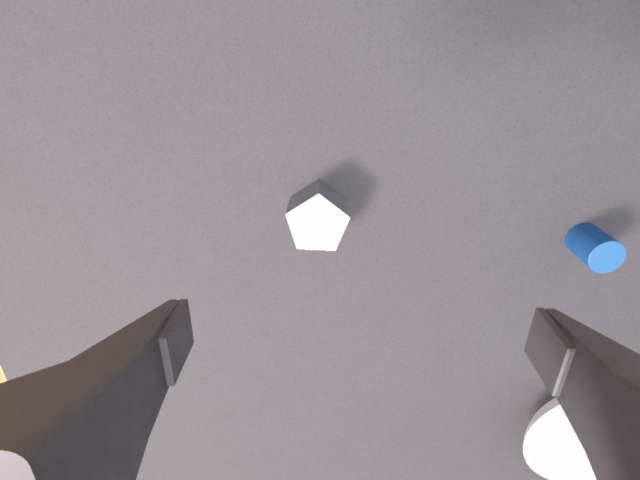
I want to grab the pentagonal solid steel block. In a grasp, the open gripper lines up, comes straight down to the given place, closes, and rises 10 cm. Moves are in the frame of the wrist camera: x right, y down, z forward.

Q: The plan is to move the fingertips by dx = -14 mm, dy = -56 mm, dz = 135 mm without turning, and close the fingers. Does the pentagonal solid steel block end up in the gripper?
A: No.
